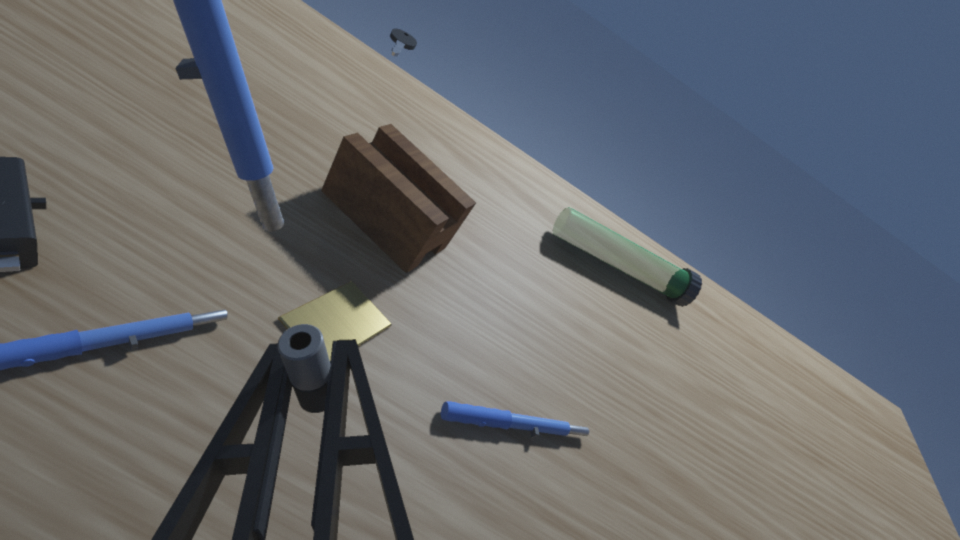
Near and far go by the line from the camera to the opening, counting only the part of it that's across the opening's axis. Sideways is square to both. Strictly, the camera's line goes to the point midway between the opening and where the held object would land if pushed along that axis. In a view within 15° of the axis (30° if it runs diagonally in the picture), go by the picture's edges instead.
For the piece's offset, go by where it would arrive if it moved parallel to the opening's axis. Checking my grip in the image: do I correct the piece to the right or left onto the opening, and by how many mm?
Left, 2 mm
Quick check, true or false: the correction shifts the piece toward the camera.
True
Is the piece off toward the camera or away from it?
away
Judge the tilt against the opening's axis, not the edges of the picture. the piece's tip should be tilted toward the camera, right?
no
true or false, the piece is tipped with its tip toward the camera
true
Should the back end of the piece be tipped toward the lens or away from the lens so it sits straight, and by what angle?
Toward the lens, 6°
